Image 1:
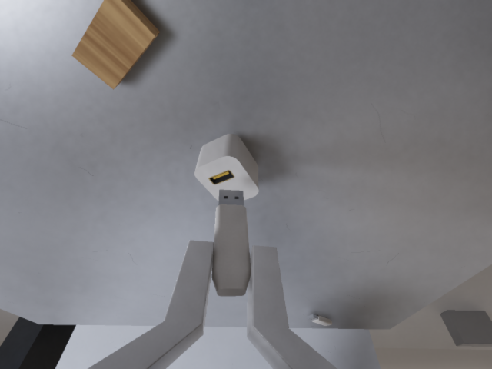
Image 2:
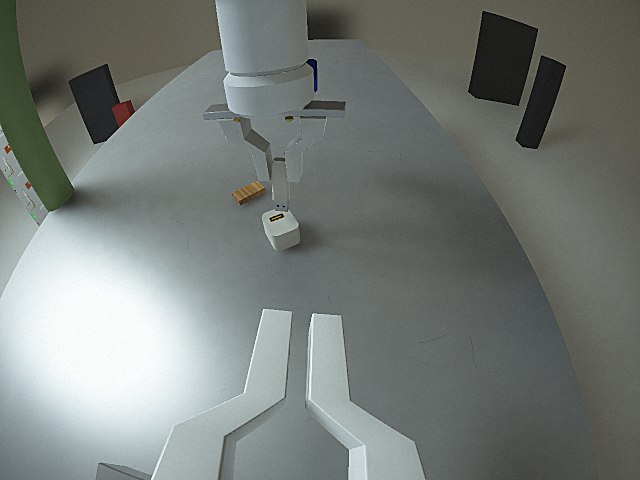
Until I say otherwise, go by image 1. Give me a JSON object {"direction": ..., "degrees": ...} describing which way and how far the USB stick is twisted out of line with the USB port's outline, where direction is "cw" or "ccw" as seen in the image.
{"direction": "cw", "degrees": 35}
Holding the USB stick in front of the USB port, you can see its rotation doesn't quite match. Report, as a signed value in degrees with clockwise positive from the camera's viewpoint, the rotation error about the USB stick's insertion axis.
+35 degrees
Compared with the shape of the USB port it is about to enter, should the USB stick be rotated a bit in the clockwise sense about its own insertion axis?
No
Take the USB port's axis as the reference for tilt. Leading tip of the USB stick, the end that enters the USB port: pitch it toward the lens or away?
Toward the lens
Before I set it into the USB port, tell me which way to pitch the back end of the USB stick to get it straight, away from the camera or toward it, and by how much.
Away from the camera by 5°
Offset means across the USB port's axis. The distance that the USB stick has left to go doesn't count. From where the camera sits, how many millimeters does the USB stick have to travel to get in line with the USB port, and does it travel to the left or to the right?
5.8 mm, to the left
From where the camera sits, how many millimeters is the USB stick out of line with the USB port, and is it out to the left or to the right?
5.8 mm, to the right
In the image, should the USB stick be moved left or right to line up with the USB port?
Left
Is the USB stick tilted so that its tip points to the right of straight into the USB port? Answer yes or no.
no
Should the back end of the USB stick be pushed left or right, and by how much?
Left, 4°
